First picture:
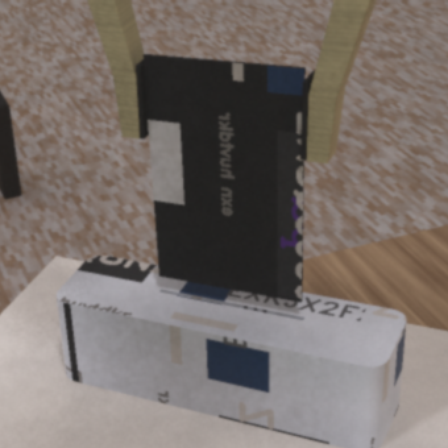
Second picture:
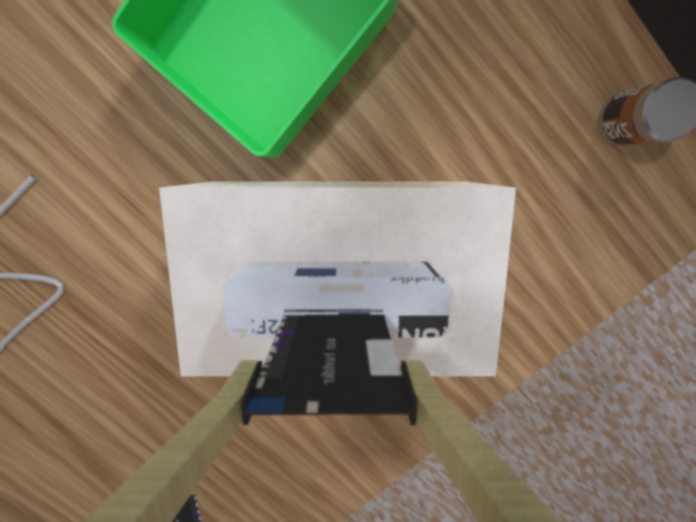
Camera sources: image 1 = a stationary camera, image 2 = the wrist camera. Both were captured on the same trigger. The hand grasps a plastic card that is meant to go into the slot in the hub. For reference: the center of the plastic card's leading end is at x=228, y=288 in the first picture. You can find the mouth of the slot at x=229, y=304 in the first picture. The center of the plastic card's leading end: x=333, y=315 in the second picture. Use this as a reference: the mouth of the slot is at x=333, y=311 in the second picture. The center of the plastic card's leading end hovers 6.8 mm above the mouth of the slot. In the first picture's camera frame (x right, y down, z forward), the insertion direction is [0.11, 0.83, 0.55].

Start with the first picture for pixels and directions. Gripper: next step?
It's lined up and straight, so guide it straight in.
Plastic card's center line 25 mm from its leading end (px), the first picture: x=226, y=228
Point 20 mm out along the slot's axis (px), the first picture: x=228, y=257
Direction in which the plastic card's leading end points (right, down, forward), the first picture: [0.12, 0.83, 0.55]
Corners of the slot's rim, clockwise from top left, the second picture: x=284, y=309, x=382, y=309, x=382, y=312, x=284, y=312
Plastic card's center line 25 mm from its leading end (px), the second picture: x=332, y=334
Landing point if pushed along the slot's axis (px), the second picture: x=334, y=310
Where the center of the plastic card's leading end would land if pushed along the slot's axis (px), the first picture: x=228, y=304
